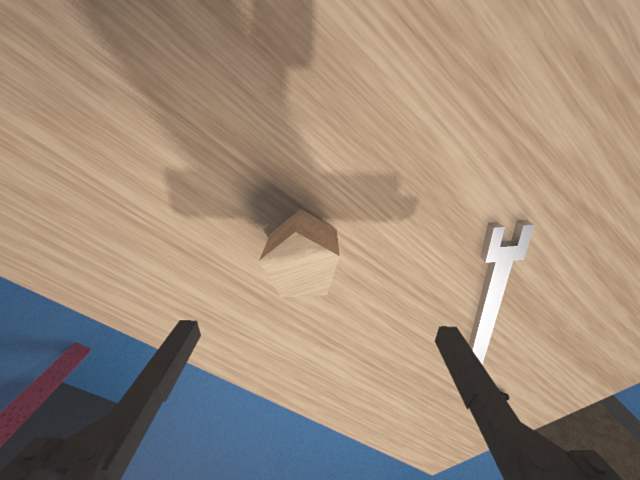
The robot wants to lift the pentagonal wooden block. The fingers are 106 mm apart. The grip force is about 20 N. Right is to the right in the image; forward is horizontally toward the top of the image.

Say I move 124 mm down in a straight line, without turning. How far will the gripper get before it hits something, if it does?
About 112 mm
